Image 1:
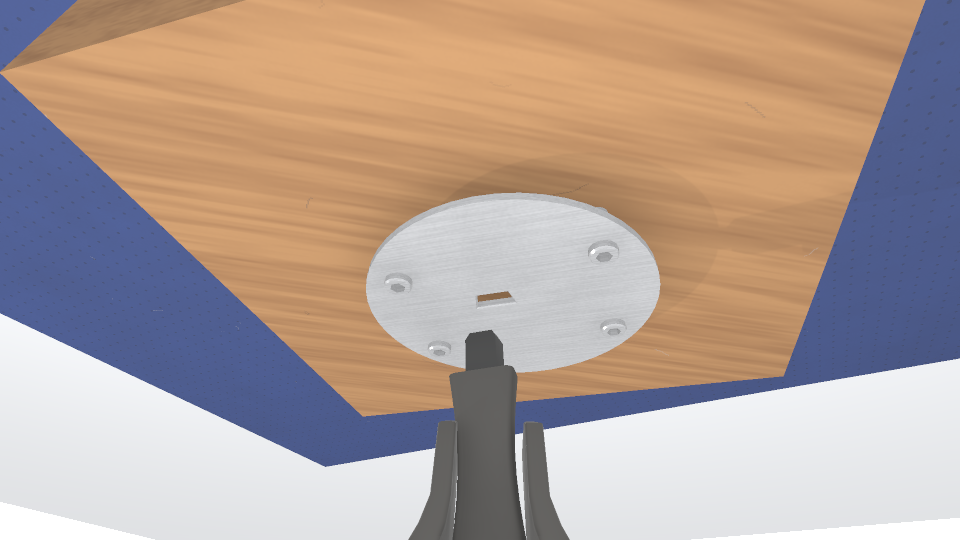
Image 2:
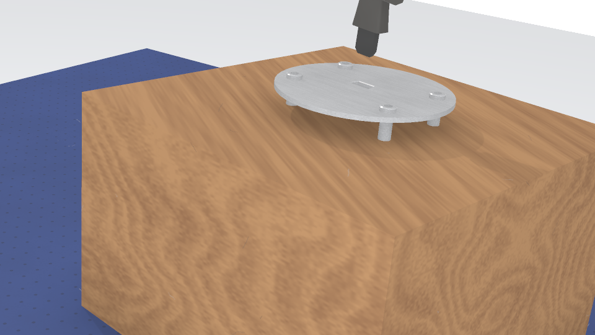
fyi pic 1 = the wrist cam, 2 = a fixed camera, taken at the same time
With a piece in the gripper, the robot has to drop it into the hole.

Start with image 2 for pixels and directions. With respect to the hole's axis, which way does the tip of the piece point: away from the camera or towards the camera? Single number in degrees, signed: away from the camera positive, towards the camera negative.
2
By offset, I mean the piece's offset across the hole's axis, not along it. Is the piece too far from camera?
Yes
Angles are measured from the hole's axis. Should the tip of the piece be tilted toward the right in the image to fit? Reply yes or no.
yes
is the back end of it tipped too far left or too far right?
right
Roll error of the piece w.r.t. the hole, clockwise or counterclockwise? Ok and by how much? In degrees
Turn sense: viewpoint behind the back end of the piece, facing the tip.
Clockwise, 1 deg
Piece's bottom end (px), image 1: [482, 334]
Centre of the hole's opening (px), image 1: [494, 300]
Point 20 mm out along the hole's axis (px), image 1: [494, 370]
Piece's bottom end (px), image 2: [365, 54]
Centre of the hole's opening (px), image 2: [362, 84]
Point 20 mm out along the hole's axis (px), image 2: [368, 36]
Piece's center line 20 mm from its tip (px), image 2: [373, 6]
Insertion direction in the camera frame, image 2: [-0.09, 0.93, 0.37]
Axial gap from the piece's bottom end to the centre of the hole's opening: 11.7 mm
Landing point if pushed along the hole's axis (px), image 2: [362, 82]
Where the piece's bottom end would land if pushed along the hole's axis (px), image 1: [482, 295]
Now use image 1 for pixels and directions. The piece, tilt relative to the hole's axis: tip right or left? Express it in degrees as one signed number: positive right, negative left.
-3
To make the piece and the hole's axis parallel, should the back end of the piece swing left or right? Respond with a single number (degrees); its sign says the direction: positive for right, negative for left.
-3
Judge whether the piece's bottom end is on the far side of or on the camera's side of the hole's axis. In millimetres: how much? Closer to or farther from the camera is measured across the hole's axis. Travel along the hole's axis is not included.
Camera's side, 2.1 mm
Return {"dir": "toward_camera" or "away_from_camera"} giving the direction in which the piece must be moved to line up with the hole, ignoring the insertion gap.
{"dir": "away_from_camera"}
